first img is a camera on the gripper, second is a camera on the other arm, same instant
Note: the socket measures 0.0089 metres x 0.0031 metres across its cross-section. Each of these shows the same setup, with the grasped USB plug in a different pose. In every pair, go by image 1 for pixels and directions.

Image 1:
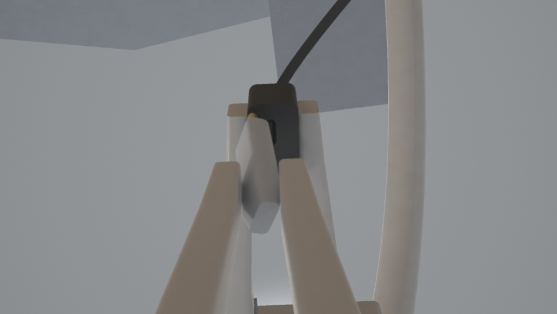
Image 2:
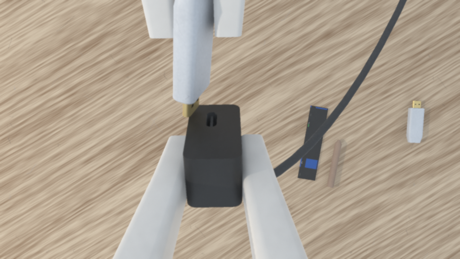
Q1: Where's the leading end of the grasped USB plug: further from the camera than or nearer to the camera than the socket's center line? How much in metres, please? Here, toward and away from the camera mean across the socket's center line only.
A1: Nearer, 0.0033 m

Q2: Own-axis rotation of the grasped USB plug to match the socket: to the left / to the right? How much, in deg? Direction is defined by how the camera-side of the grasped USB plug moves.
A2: Left, 21 degrees

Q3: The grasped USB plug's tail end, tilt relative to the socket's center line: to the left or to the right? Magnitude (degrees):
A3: Right, 7 degrees
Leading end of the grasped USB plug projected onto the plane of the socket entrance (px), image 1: [249, 122]

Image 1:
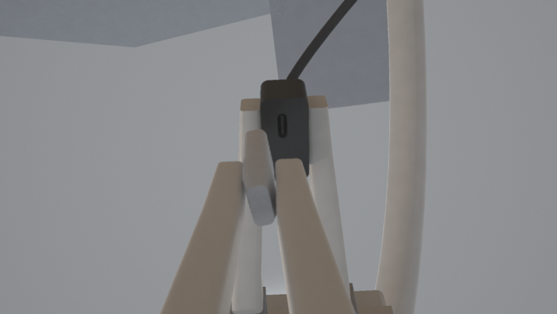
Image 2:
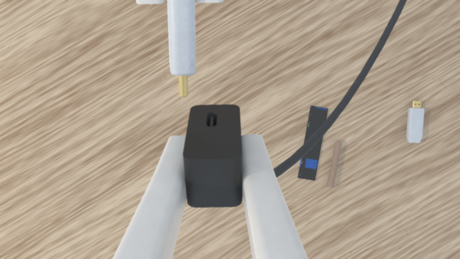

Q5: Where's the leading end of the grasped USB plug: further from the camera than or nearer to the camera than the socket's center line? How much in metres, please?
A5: Further, 0.0010 m

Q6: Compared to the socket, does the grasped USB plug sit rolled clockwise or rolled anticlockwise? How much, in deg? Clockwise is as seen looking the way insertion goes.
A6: Anticlockwise, 9 degrees

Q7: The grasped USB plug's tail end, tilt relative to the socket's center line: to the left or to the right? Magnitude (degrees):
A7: Right, 2 degrees
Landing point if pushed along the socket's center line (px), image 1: [258, 129]

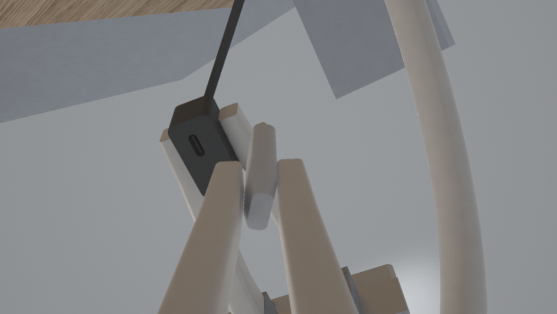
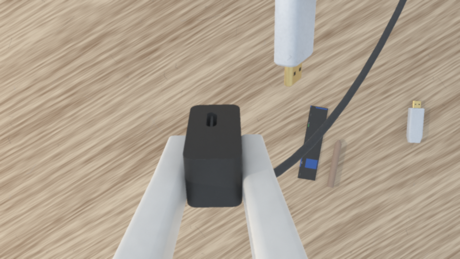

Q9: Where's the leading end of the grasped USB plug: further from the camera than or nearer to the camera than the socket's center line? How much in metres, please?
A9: Nearer, 0.0126 m

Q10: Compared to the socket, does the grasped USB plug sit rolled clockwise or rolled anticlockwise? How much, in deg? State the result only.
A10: Clockwise, 32 degrees

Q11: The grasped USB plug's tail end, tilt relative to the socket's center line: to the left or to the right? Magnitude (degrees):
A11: Left, 1 degree
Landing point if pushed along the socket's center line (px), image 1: [260, 117]

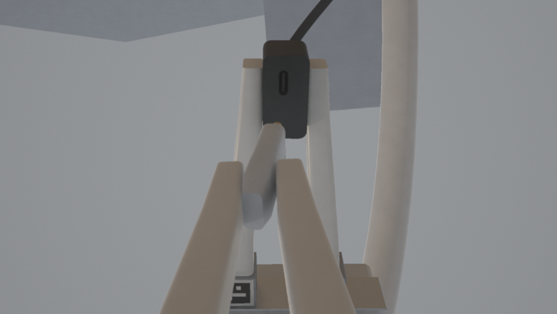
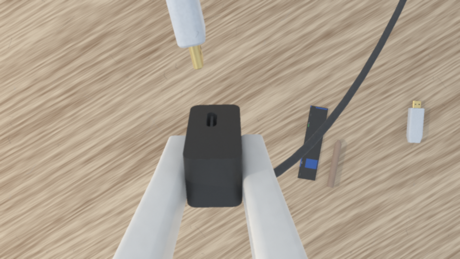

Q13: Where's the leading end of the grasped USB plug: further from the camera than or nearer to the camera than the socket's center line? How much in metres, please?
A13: Further, 0.0080 m

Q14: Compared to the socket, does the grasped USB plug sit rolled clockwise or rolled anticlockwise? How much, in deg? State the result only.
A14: Anticlockwise, 3 degrees

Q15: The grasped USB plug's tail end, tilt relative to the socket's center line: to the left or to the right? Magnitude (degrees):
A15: Left, 10 degrees
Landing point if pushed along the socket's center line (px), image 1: [276, 105]

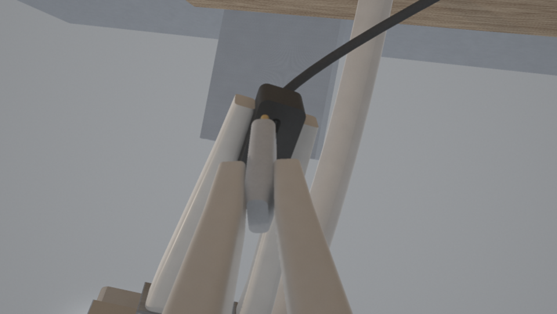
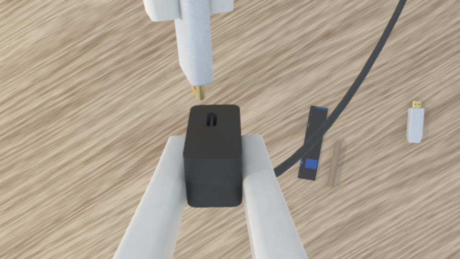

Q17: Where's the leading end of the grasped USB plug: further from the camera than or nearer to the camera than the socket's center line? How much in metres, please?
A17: Nearer, 0.0049 m

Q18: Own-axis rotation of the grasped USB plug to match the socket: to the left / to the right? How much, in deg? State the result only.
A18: Right, 20 degrees

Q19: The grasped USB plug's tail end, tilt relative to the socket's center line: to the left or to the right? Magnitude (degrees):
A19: Left, 4 degrees
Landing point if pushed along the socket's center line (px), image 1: [265, 117]
